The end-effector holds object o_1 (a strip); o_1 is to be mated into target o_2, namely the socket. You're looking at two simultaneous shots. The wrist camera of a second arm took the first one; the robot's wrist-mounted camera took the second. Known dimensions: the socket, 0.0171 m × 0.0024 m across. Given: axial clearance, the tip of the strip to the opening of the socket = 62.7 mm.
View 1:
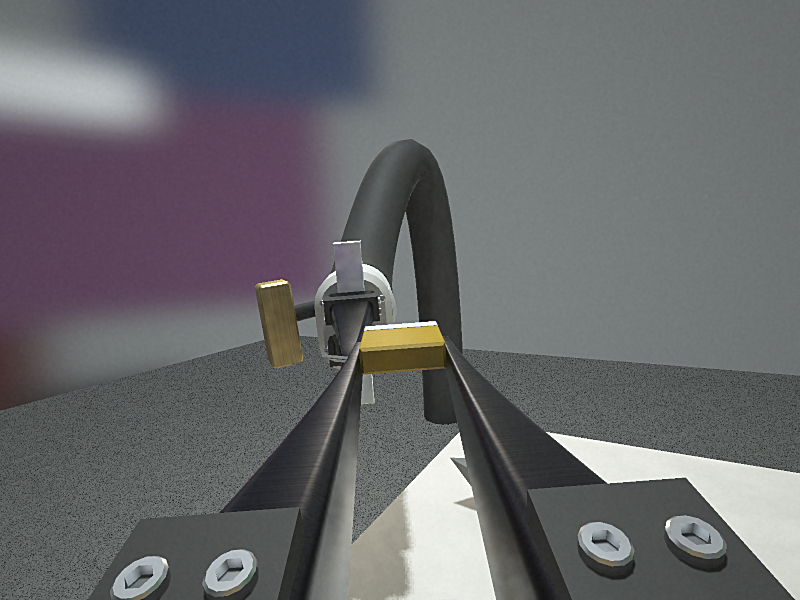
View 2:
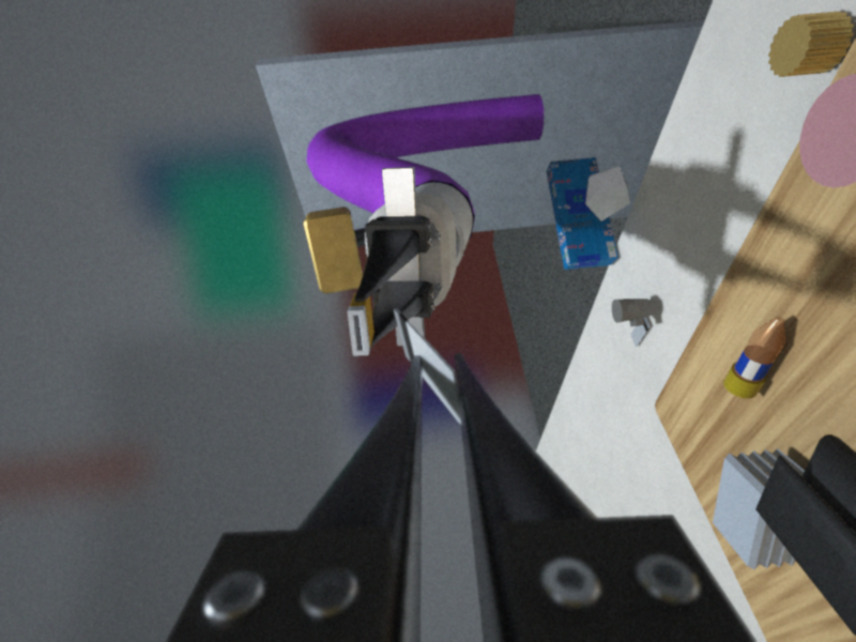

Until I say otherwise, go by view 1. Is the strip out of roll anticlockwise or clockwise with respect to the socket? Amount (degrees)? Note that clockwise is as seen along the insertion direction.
Anticlockwise, 9°
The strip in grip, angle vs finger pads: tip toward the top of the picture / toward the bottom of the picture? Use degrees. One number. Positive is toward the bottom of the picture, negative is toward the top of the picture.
-21
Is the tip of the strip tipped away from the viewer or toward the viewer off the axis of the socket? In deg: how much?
Toward, 21°
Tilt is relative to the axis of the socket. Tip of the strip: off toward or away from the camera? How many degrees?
Toward, 21°
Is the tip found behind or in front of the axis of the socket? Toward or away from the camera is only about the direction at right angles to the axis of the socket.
Behind
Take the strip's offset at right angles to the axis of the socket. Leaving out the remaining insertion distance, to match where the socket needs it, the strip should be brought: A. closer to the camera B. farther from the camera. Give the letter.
A
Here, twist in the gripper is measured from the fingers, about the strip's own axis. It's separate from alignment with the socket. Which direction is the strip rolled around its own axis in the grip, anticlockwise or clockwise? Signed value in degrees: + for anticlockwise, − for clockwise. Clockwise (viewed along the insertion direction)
9
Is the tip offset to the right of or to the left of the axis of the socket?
Left
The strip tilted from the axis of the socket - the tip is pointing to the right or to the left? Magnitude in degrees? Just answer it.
Left, 6°
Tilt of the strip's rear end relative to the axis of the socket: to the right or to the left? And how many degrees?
Right, 6°
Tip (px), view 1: x=339, y=357
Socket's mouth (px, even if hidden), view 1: x=401, y=335
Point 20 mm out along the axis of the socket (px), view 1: x=400, y=320
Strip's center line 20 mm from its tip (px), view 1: x=344, y=359
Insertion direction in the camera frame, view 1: [0.02, 0.17, -0.99]
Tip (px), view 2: x=401, y=332
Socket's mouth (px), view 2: x=358, y=333
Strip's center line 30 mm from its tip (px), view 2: x=442, y=380
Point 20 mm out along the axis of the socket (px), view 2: x=351, y=355
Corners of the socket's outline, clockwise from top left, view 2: x=353, y=315, x=358, y=315, x=363, y=350, x=357, y=350
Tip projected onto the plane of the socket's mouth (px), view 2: x=408, y=267
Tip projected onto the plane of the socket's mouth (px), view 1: x=314, y=417
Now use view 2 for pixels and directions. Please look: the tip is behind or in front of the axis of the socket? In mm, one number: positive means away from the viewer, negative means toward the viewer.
-34.8
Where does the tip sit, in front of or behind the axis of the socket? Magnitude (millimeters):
In front, 34.8 mm
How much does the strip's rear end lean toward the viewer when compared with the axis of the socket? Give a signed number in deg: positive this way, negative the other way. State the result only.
7
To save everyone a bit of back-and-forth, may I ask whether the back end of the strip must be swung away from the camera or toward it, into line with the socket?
Away
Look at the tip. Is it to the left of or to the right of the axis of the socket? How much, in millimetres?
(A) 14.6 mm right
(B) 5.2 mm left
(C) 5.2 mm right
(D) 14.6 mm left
A
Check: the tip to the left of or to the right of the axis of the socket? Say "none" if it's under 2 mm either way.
Right
